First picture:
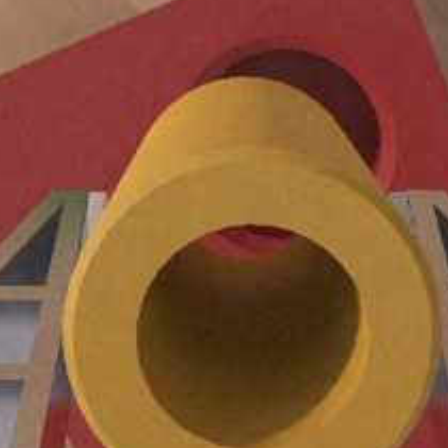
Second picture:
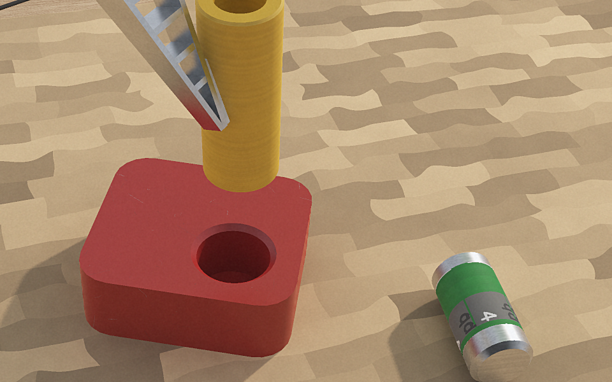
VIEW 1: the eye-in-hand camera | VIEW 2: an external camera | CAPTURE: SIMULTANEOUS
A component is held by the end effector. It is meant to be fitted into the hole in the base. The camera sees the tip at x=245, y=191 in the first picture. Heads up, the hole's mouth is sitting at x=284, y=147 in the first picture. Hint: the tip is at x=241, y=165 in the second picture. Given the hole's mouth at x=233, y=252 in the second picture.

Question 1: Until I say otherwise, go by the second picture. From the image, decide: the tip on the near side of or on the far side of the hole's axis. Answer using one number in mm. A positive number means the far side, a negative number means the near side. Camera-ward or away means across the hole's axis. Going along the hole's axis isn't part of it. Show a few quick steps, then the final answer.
Tip at x=241, y=165, hole at x=233, y=252
Gap along the axis ≈ 38.0 mm
Pushed straight in, it lands at x=236, y=248
Its miss has a component of 3.5 px to the far side
Scale that way ≈ 2.01 px/mm
Offset = 3.5 / 2.01 = 1.7 mm
Answer: 1.7

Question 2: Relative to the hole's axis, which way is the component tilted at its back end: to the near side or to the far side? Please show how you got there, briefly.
If it were straight, the component would be seen about 51° from end-on
It's seen about 46° from end-on
Its back end leans 51 - 46 = 5° to the near side, so its tip points to the far side
Answer: Near side

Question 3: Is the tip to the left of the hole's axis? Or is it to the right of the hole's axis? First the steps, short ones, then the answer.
Tip at x=241, y=165, hole at x=233, y=252
Gap along the axis ≈ 38.0 mm
Pushed straight in, it lands at x=236, y=248
Its miss has a component of 3.1 px right
Scale that way ≈ 2.87 px/mm
Offset = 3.1 / 2.87 = 1.1 mm
Answer: Right

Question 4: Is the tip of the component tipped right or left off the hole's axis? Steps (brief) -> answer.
Tip at x=241, y=165
50 mm back along its center line: x=240, y=39
If it were straight, that would be at x=247, y=32
The difference has a component of 7.2 px left
At about 3.48 px/mm, that's 7.2 / 3.48 = 2.1 mm
Its back end leans asin(2.1 / 50) = 2° that way, so its tip points right
Answer: Right
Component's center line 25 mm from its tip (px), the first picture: x=247, y=231
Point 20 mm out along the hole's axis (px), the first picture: x=274, y=168
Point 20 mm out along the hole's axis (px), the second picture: x=235, y=209
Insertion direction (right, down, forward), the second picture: [-0.08, 0.75, 0.65]
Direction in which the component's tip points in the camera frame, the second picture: [-0.04, 0.70, 0.71]
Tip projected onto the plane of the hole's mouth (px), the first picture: x=269, y=147

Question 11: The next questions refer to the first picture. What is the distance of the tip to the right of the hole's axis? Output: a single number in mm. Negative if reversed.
-2.0

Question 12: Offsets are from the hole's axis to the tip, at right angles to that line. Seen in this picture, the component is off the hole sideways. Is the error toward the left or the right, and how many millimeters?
Toward the left, 2.0 mm
